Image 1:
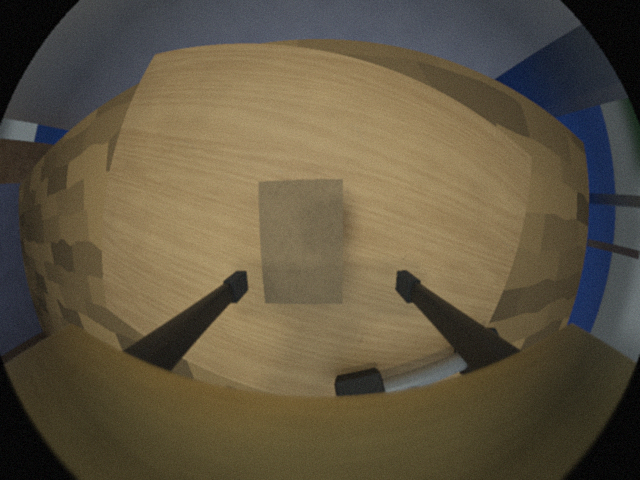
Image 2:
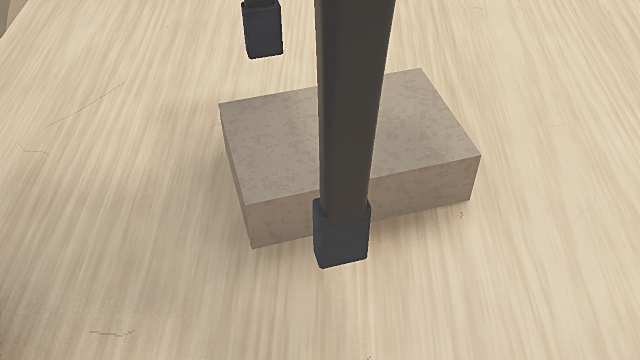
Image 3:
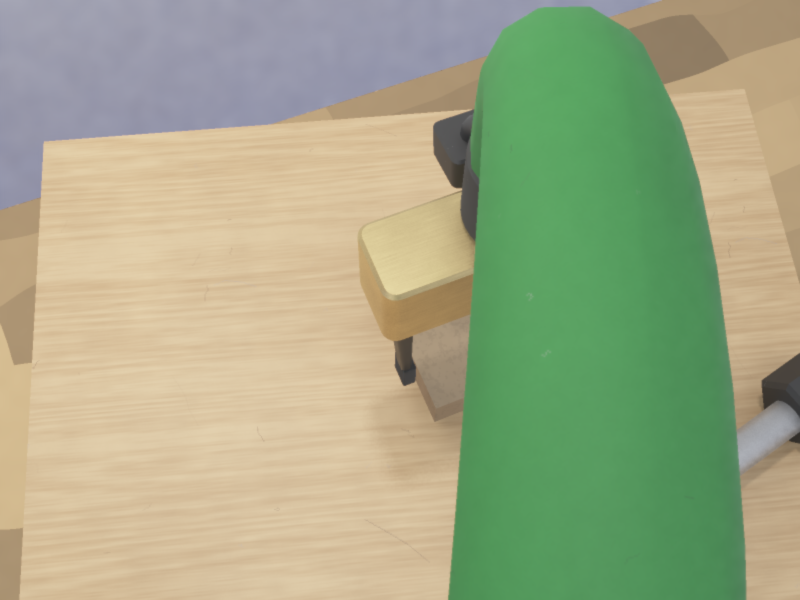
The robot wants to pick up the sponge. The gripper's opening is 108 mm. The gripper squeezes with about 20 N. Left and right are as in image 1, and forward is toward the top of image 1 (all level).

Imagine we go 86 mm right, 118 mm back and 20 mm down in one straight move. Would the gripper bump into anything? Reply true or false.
true
